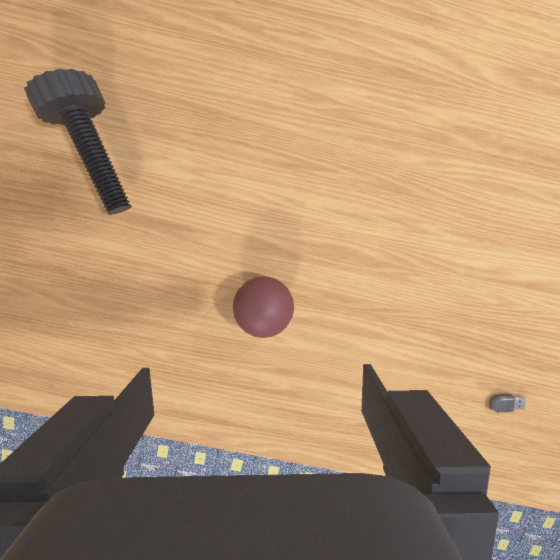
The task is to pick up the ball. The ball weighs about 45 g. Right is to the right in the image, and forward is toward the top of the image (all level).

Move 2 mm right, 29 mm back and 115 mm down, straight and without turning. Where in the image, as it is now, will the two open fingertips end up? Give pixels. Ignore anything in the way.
(213, 344) and (326, 342)

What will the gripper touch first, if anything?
Nothing

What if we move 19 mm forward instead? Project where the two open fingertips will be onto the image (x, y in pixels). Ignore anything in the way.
(148, 350) and (364, 346)
